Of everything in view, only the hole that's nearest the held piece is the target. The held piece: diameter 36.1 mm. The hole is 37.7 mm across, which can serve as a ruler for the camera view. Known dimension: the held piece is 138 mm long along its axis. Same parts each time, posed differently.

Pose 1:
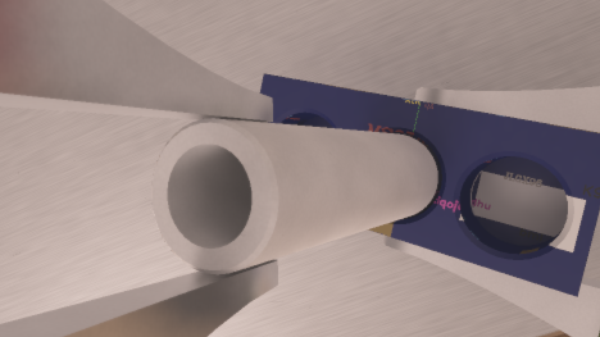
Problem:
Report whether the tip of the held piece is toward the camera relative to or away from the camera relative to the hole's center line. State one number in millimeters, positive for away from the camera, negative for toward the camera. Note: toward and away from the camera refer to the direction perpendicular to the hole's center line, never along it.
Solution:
0.0

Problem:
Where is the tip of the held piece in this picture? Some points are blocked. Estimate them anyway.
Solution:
(394, 175)

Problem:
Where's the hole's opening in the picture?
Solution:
(395, 175)

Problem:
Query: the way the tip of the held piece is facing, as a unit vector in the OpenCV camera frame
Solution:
[0.57, 0.04, 0.82]

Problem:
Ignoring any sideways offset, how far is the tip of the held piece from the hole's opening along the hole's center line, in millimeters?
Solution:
1.3 mm

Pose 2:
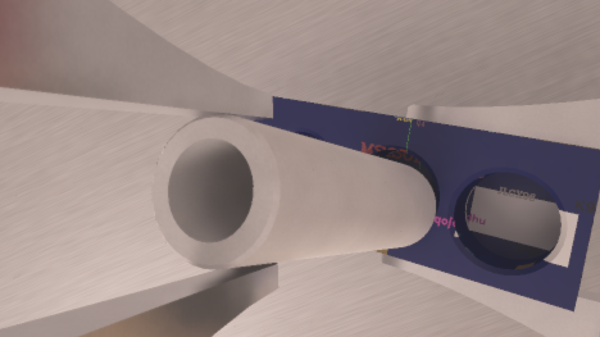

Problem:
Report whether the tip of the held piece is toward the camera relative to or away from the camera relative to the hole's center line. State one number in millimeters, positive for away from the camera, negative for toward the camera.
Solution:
-0.5

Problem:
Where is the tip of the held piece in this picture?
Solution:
(392, 204)

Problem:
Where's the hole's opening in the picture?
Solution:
(389, 193)

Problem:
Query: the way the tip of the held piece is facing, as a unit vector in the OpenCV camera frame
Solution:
[0.56, 0.14, 0.82]

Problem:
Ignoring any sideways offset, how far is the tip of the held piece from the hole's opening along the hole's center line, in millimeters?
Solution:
2.0 mm

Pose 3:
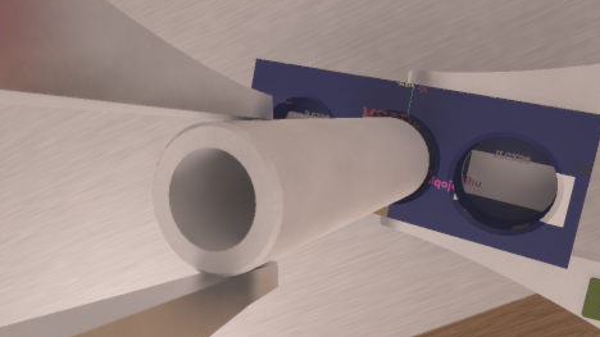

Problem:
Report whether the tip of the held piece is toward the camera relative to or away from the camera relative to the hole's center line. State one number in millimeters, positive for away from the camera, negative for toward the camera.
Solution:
0.4

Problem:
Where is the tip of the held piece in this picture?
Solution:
(385, 158)

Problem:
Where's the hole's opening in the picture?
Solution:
(390, 157)

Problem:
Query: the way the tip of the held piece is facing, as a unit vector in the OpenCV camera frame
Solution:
[0.54, -0.02, 0.84]

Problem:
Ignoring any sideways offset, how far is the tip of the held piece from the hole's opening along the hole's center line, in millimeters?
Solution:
5.8 mm

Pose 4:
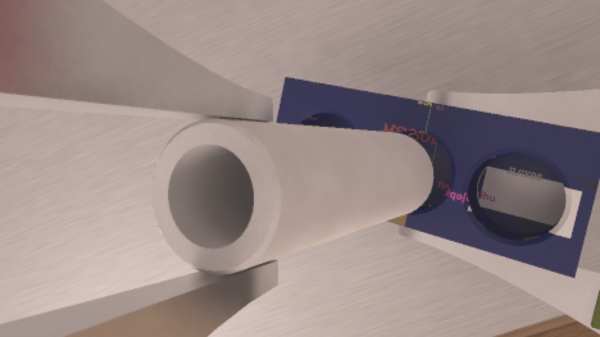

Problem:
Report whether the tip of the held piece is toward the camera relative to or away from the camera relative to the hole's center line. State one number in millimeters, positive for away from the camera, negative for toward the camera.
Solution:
0.0

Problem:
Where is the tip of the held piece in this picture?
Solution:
(389, 174)

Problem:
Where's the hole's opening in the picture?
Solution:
(408, 170)

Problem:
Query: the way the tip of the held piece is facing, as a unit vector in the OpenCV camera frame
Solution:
[0.56, 0.03, 0.83]

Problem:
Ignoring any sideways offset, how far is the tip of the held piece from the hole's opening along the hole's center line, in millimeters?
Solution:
28.9 mm

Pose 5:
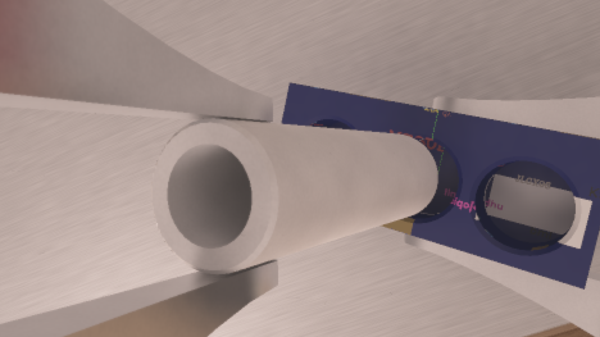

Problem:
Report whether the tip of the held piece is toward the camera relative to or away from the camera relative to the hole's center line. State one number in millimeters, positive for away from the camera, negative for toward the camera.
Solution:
0.9

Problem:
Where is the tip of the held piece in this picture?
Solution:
(394, 175)

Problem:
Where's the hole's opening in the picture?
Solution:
(414, 178)

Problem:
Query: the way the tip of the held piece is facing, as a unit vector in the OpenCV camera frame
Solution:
[0.57, 0.04, 0.82]

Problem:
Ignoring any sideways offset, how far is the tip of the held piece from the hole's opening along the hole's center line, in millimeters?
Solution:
26.7 mm

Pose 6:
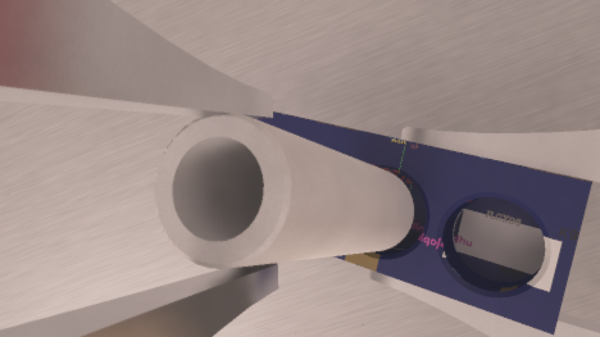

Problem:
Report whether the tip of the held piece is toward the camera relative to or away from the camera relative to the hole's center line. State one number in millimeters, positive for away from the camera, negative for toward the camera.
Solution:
1.5

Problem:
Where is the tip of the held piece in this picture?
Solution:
(371, 209)

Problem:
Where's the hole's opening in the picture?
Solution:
(381, 211)

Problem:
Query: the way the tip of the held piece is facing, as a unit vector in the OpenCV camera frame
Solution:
[0.49, 0.16, 0.86]

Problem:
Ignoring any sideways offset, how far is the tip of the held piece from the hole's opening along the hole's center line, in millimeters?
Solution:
8.2 mm

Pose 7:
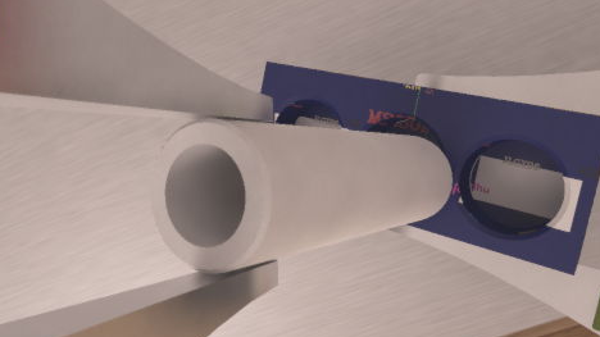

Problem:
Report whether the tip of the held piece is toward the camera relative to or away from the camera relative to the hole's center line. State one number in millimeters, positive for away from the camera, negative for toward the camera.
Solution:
-6.2

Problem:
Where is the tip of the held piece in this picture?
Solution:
(407, 178)

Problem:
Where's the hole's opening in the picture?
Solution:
(395, 159)

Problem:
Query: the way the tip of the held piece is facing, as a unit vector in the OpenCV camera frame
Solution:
[0.61, 0.04, 0.79]

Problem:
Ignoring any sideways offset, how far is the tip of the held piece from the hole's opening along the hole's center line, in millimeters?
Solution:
6.2 mm

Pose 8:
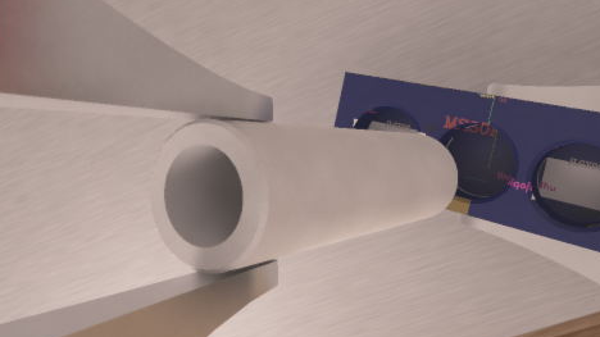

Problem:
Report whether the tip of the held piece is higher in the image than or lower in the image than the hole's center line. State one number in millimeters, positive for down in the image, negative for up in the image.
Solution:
5.7

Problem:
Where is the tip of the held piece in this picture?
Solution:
(413, 176)

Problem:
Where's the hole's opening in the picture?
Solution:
(471, 161)

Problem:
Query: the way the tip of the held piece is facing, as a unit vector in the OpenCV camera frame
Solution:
[0.63, 0.03, 0.78]

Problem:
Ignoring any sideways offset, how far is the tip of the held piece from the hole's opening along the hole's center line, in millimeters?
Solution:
Can't tell exactly when looking along the axis: about 31 to 63 mm. A look from the side would settle it.
